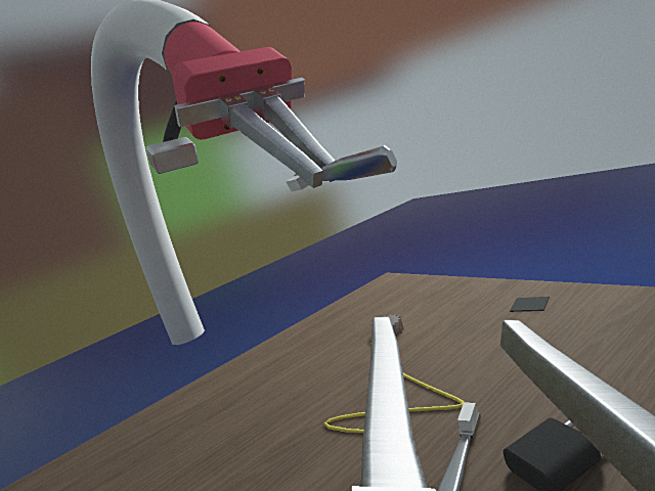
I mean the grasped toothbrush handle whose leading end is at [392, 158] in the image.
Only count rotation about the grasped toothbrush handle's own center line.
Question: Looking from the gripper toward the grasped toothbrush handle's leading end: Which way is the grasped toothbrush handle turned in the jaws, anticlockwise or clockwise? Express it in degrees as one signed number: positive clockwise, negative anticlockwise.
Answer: 12
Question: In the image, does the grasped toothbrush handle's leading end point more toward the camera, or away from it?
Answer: Toward
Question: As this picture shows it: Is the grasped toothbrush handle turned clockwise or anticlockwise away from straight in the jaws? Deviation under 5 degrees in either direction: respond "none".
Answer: Anticlockwise
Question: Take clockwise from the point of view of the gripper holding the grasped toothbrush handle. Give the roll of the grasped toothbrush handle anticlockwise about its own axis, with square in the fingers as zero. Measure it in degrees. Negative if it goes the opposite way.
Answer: -12
